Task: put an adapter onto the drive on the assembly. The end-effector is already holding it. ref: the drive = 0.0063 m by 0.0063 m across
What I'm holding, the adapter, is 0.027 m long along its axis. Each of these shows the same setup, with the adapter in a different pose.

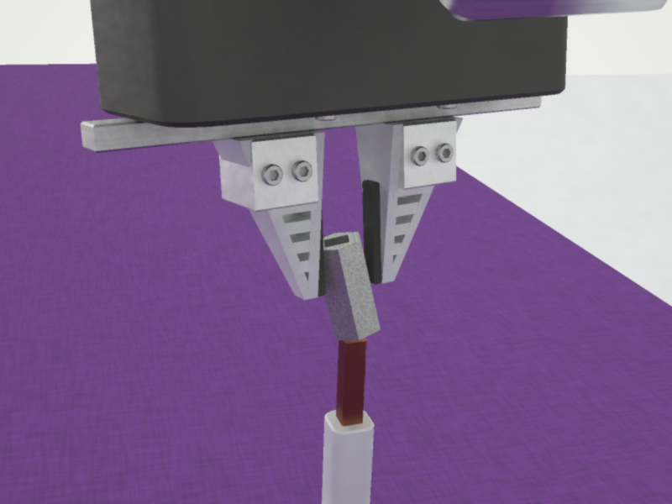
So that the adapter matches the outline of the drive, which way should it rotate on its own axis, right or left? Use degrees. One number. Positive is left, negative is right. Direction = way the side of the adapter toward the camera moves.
-15

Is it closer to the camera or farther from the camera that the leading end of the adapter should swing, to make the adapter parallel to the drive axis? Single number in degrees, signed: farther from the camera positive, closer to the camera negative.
+1

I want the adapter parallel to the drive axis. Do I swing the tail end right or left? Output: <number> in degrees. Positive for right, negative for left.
+14

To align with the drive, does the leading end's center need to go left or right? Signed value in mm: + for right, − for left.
-1
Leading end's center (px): (357, 330)

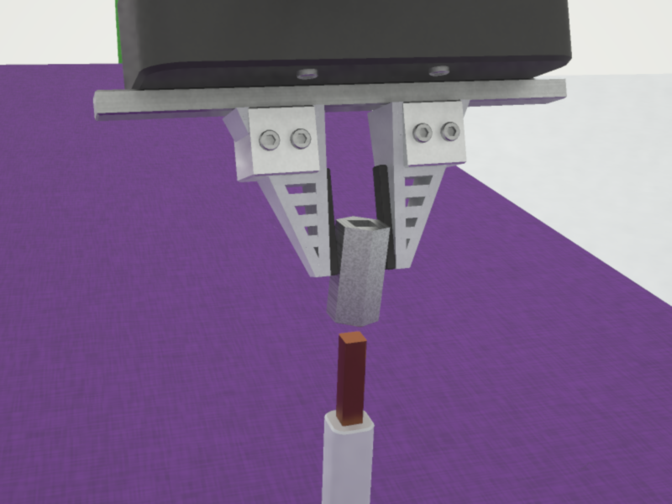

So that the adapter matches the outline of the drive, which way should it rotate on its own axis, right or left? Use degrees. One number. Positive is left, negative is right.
0

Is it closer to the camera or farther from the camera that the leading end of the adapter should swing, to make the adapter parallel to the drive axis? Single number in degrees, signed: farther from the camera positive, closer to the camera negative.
+5

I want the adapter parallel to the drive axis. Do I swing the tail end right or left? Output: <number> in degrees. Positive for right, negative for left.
-4

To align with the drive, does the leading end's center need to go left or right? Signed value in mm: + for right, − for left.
0
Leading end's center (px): (352, 317)

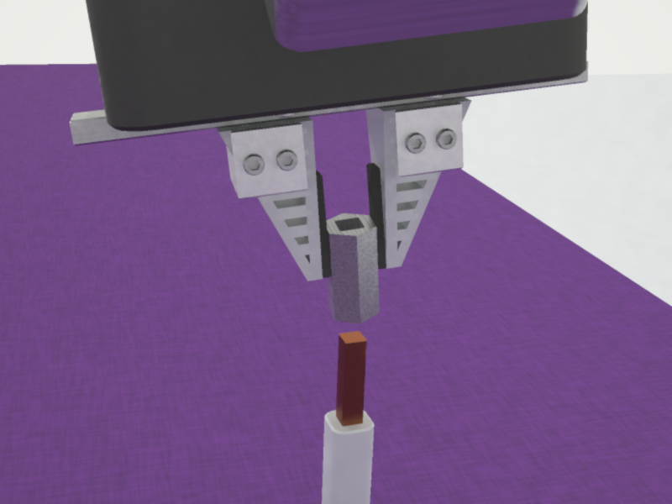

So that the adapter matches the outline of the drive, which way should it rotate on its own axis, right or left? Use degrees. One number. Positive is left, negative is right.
-5

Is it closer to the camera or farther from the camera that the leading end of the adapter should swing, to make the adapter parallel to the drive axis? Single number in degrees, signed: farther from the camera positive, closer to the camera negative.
-7

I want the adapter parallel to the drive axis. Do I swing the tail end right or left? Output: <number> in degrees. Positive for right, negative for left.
+5

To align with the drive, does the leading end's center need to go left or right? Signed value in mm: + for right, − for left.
0
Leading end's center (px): (353, 310)

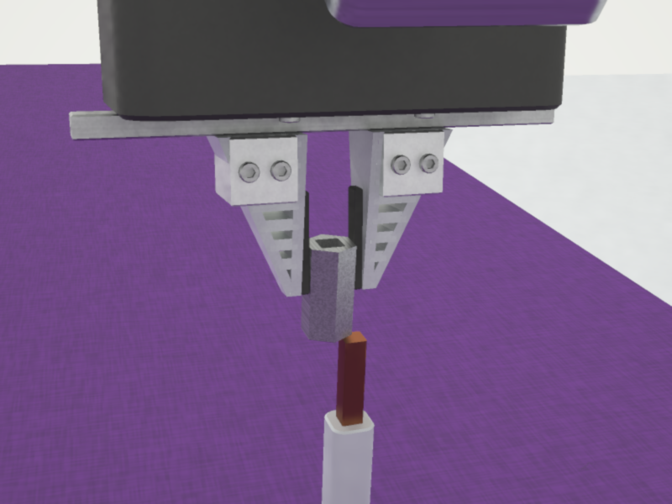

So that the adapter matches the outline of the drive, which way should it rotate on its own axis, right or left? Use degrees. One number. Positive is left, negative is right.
0

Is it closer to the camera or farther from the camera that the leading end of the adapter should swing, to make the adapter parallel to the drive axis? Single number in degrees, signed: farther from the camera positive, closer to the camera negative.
0

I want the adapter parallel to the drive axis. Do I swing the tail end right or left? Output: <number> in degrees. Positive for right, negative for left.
-1

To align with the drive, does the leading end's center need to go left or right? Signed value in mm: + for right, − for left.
+7
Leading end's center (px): (326, 332)

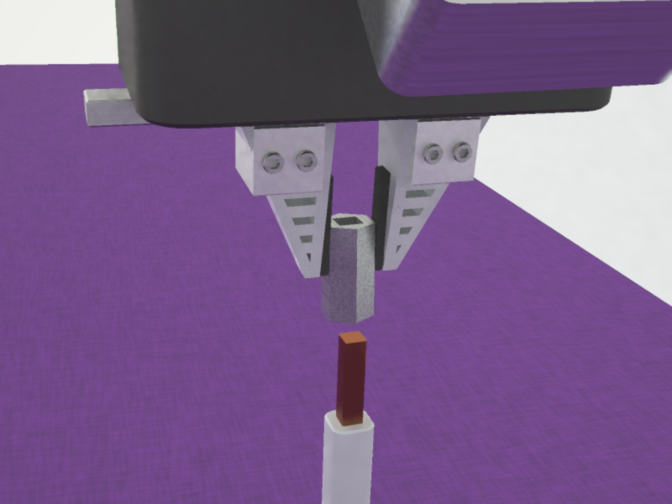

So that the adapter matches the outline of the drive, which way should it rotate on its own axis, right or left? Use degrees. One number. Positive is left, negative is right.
-1

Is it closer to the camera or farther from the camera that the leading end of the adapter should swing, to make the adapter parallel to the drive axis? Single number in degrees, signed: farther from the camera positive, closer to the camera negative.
+1

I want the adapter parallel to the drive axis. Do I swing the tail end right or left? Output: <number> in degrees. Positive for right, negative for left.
+2

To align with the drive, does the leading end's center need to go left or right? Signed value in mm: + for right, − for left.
+2
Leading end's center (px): (347, 313)

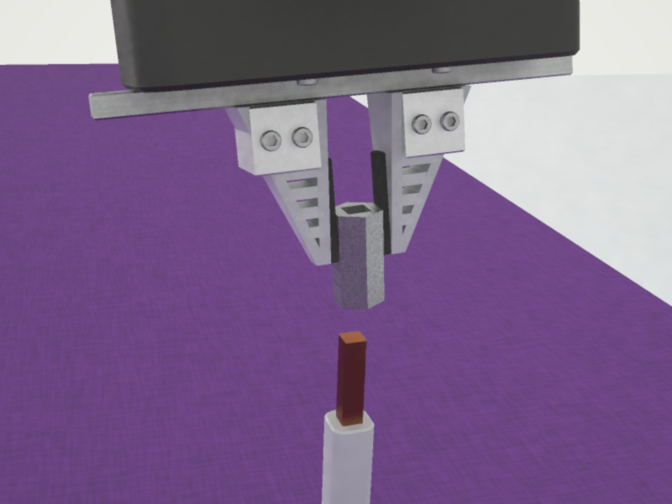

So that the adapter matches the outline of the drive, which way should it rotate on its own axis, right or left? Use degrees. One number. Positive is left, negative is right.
0

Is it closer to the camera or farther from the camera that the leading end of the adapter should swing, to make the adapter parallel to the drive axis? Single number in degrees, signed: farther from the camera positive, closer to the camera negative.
0

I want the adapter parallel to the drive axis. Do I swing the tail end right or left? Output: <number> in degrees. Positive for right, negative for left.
+4

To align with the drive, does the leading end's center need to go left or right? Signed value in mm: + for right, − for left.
-1
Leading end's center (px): (358, 300)

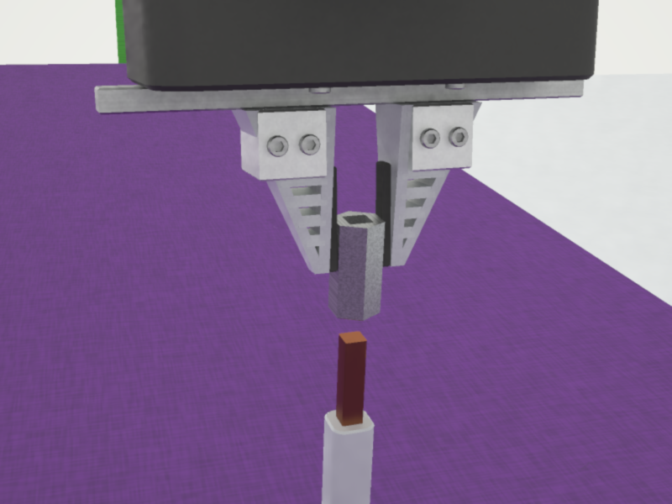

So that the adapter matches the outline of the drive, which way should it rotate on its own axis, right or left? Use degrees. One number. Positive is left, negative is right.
0

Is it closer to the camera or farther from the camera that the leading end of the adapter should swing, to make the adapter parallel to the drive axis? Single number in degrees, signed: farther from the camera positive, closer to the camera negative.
0

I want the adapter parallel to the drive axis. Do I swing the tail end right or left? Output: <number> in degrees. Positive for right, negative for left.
0

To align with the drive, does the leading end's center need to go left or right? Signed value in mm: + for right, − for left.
0
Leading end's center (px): (353, 310)

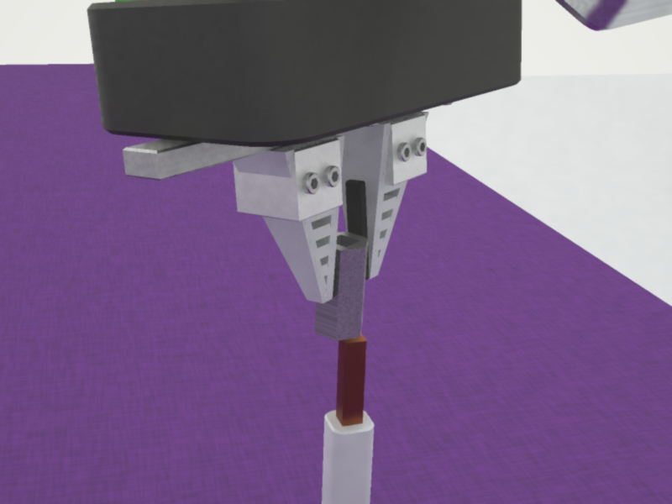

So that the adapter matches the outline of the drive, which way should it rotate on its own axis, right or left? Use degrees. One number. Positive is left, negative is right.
+34

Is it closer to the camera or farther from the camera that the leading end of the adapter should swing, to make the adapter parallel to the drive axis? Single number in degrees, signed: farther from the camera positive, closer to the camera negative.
-1

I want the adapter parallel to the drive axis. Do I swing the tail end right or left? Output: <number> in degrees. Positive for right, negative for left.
-1

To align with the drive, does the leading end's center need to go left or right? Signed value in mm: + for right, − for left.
+4
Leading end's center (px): (338, 329)
